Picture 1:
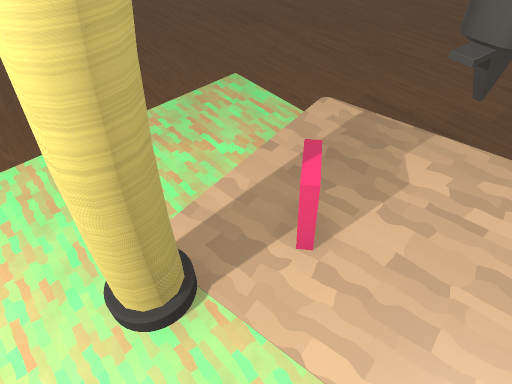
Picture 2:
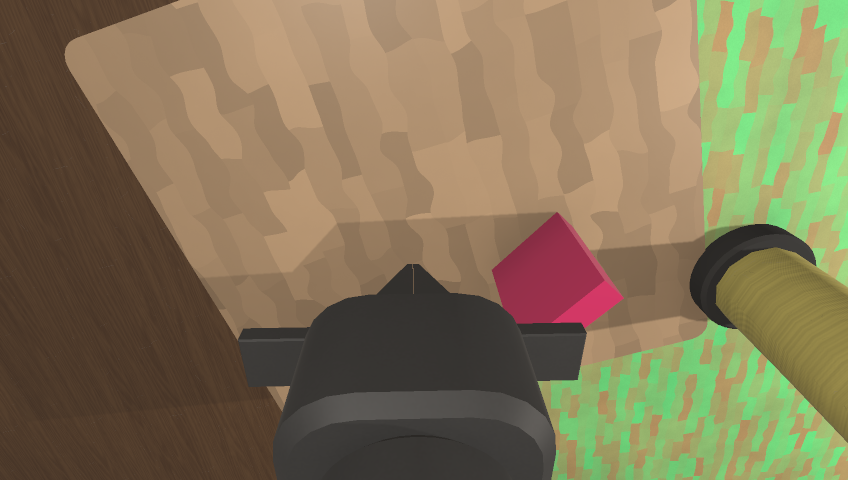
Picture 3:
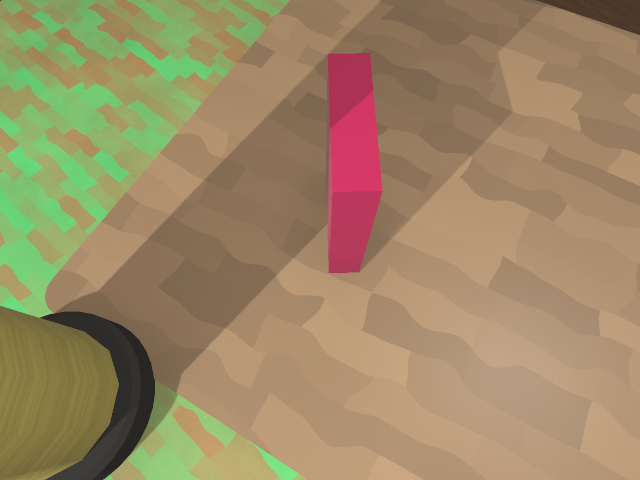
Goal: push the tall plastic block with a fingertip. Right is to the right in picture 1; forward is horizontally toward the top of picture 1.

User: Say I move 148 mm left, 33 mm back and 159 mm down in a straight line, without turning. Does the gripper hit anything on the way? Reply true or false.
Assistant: true
